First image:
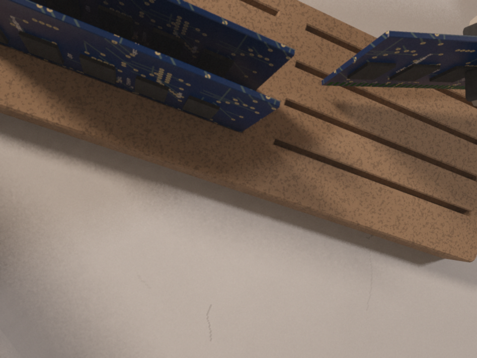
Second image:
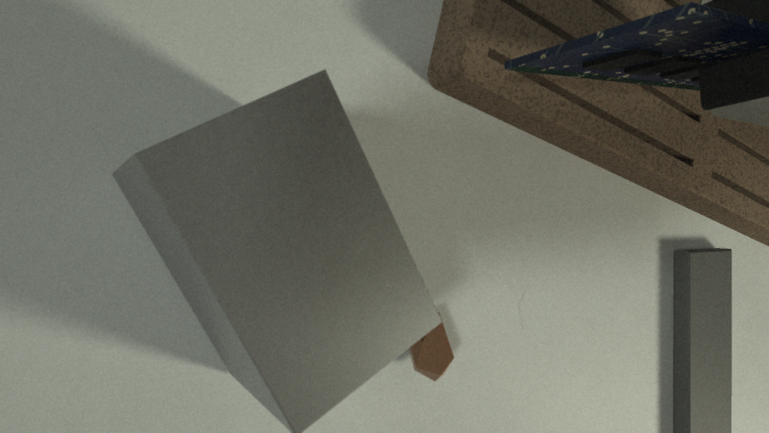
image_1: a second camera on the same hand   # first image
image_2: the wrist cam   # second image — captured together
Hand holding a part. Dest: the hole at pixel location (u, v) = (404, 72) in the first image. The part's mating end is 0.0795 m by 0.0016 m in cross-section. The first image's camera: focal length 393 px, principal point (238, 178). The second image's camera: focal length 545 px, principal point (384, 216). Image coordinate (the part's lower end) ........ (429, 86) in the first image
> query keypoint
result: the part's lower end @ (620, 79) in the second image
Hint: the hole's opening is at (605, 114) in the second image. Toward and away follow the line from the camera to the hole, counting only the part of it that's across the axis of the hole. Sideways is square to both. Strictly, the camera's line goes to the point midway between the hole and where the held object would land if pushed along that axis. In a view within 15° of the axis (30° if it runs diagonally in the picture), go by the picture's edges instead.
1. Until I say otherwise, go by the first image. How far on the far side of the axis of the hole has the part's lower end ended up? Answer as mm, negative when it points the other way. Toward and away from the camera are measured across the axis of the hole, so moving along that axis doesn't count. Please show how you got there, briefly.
The first image: leading end at (429, 86), hole at (404, 72)
The second image: leading end at (620, 79), hole at (605, 114)
Let g be the gap along the axis, d the offset away from the first image's camera, and s the offset downward in the first image
s ≈ 8.1 mm
In the first image it looks 5.1 mm out along the axis: 0.68 g + 0.73 d - 0.03 s = 5.1
In the second image it looks 4.3 mm out along the axis: 0.8 g - 0.58 d - 0.15 s = 4.3
Solving: g = 7.3 mm, d = 0.5 mm
So: 0.5

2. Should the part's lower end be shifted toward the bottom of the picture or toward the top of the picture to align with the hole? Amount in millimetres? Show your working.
Leading end at (429, 86), hole at (404, 72)
Gap along the axis ≈ 7.3 mm
Pushed straight in, it lands at (414, 92)
Its miss has a component of 22.5 px toward the bottom of the picture
Scale that way ≈ 2.79 px/mm
Offset = 22.5 / 2.79 = 8.1 mm
So: up, 8.1 mm

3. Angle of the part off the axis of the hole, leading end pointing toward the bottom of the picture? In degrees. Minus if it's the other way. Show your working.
Leading end at (429, 86)
10 mm back along its center line: (451, 76)
If it were straight, that would be at (453, 77)
The difference has a component of 0.9 px toward the top of the picture
At about 3.15 px/mm, that's 0.9 / 3.15 = 0.3 mm
Its tail end leans asin(0.3 / 10) = 2° that way, so its leading end points toward the bottom of the picture
So: 2

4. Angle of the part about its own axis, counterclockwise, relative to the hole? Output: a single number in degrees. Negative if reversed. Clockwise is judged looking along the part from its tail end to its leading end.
19

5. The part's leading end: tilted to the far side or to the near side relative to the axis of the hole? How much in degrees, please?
far side, 4 degrees

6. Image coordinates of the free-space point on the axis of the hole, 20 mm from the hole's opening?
(448, 50)

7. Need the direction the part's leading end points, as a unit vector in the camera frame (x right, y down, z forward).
[-0.21, 0.07, 0.97]

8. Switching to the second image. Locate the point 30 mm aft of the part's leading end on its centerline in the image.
(762, 46)

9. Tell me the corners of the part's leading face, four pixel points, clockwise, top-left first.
(509, 62), (699, 85), (699, 90), (510, 70)

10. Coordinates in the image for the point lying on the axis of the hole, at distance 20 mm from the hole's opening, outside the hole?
(681, 100)

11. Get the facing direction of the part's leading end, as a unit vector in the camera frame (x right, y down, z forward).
[-0.56, 0.00, 0.83]

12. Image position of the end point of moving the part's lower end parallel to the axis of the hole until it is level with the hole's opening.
(594, 85)

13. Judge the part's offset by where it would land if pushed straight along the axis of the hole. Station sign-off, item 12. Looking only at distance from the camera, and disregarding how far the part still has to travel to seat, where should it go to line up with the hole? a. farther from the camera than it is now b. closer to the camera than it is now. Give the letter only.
a

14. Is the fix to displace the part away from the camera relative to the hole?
Yes

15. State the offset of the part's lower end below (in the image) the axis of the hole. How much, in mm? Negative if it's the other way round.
-7.7

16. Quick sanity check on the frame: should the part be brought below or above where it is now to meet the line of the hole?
Below
